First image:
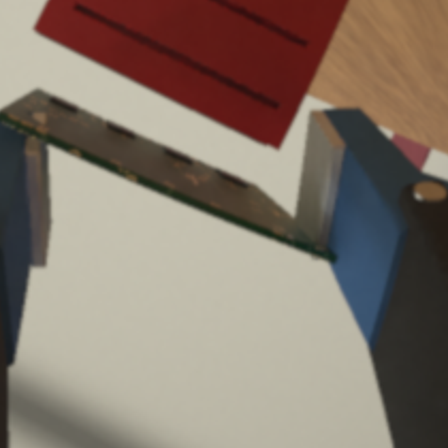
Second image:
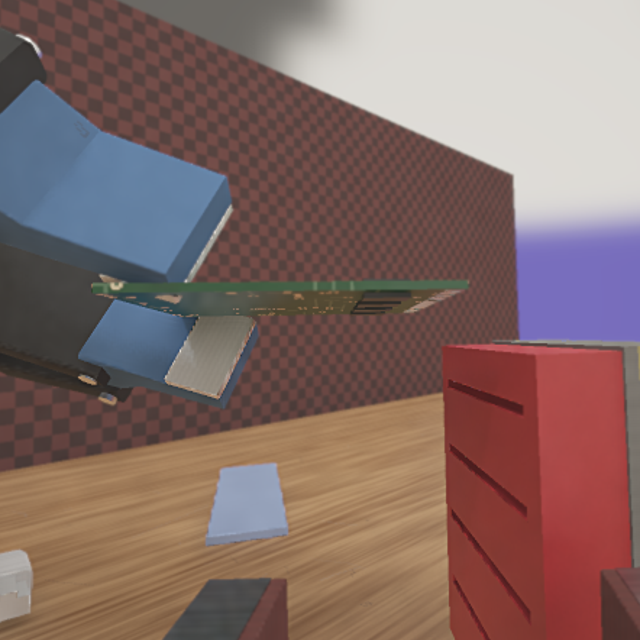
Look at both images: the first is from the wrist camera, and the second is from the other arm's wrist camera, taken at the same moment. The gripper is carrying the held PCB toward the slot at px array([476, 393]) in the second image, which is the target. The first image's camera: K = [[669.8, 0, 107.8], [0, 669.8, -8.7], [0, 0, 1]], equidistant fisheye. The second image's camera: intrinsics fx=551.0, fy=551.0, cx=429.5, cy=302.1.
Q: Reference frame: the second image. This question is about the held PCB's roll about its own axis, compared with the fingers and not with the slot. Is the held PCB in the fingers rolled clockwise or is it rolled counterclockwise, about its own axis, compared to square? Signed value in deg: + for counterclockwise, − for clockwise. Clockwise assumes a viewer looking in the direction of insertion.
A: -25
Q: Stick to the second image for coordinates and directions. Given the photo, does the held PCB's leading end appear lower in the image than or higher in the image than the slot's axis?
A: higher
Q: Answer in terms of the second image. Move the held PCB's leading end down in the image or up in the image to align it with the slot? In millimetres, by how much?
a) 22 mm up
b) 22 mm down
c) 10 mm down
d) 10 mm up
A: b
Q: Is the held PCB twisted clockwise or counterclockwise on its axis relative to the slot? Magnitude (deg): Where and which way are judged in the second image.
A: counterclockwise, 2°
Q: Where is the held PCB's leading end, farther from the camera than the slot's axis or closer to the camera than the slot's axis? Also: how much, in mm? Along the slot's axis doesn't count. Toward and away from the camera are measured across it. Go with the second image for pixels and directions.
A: farther, 1 mm
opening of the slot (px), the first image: [178, 57]
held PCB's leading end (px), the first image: [147, 140]
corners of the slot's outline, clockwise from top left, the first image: [78, 3], [278, 102], [275, 109], [75, 10]
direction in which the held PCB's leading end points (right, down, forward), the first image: [-0.01, 0.09, 1.00]
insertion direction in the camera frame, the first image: [-0.01, 0.09, 1.00]
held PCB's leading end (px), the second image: [435, 300]
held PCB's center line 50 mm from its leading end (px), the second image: [212, 303]
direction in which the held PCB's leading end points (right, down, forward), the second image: [0.98, -0.02, 0.20]
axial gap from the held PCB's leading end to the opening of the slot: 9 mm
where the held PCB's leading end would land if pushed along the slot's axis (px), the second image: [471, 299]
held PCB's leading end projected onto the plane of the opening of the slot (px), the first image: [144, 136]
